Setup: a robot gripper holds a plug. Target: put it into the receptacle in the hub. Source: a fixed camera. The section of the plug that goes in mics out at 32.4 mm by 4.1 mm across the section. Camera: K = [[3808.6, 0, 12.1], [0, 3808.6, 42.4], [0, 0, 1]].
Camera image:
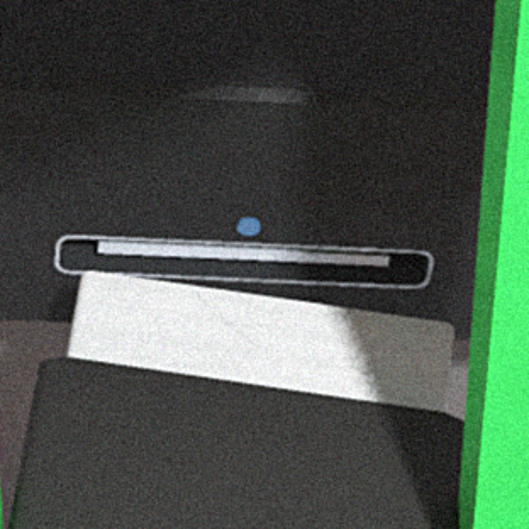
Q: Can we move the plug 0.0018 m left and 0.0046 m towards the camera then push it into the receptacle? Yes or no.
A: No. That move goes the wrong way. Swing the plug's back end 7° right, pivoting on its leading end. Shift the plug 0.0018 m left and 0.0046 m away from the camera. Then push it straight in.
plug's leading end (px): (265, 309)
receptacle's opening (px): (243, 261)
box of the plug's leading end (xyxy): [79, 267, 455, 351]
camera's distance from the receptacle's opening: 34.0 cm
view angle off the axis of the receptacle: 51°
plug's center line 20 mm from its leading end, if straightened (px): (270, 498)
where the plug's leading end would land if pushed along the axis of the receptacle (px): (263, 227)
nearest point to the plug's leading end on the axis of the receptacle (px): (245, 343)
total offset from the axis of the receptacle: 0.0050 m
